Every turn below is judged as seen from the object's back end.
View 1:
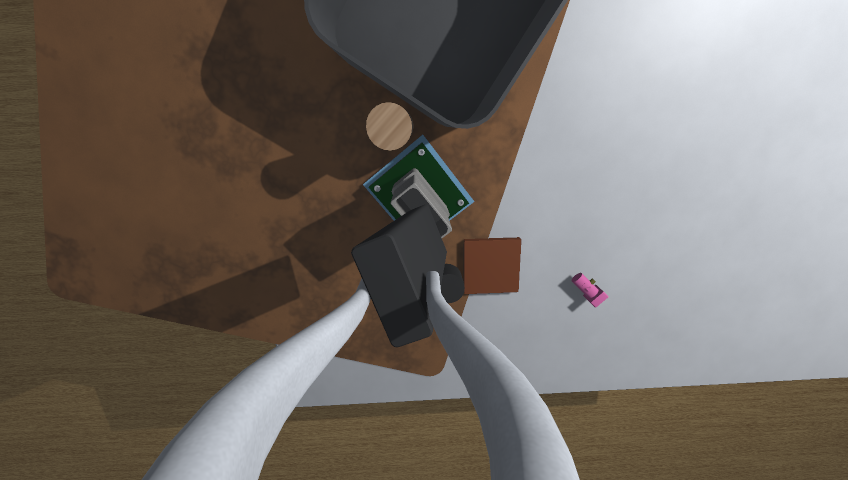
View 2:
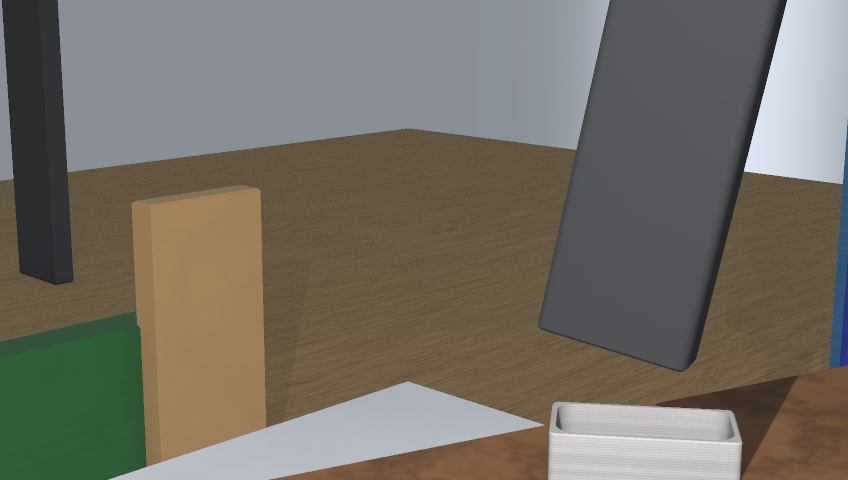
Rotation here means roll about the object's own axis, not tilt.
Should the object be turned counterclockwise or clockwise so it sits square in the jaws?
clockwise
